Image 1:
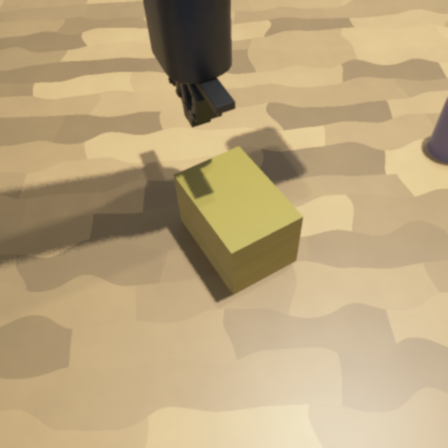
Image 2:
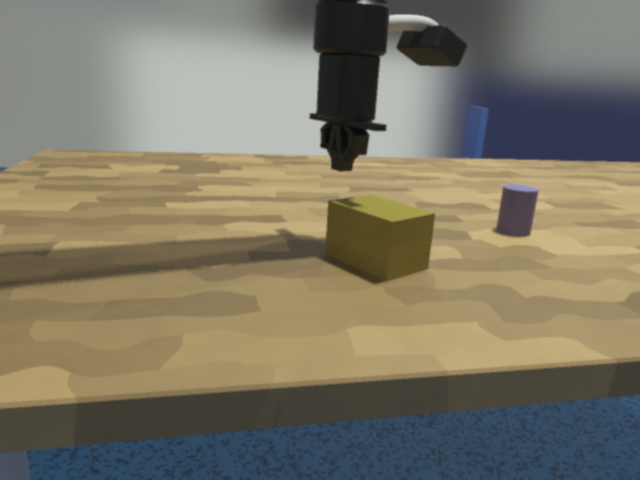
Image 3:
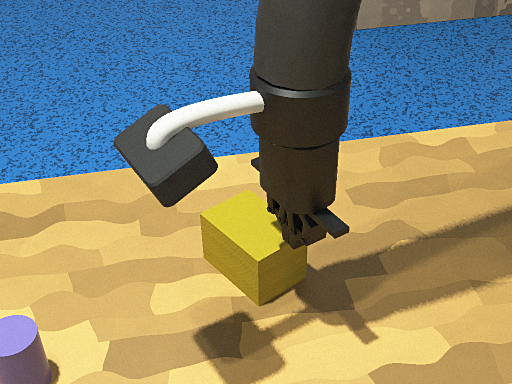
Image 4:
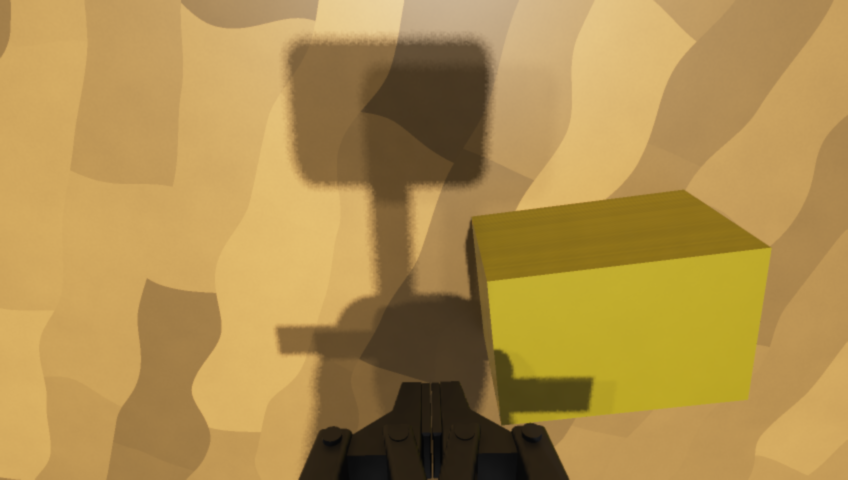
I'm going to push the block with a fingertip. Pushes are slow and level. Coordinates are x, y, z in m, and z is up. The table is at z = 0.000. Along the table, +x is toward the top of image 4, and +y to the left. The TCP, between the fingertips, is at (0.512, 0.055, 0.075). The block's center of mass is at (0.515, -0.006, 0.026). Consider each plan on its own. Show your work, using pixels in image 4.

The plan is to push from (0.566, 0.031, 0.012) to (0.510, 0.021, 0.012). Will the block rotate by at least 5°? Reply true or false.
Center of mass: (598, 300)
Path: (499, 150) to (516, 293)
Looking along the push, its line passes 0.027 m right of the center of mass.
Pushing on the right turns it counterclockwise.
Answer: true

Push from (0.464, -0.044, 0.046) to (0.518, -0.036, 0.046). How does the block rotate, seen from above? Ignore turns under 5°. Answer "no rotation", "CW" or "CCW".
Center of mass: (598, 300)
Path: (699, 449) to (713, 322)
Looking along the push, its line passes 0.031 m right of the center of mass.
Pushing on the right turns it counterclockwise.
Answer: CCW

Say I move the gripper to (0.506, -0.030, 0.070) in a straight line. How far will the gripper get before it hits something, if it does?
Path of the gripper's tip: (431, 403) to (727, 406)
Height above the table: 0.075 m to 0.070 m
Nothing is in the way.
Answer: All the way

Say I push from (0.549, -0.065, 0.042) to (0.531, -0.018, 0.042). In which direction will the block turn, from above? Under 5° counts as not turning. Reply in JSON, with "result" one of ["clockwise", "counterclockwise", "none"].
Center of mass: (598, 300)
Path: (823, 228) to (660, 279)
Looking along the push, its line passes 0.011 m right of the center of mass.
Pushing on the right turns it counterclockwise.
Answer: {"result": "counterclockwise"}
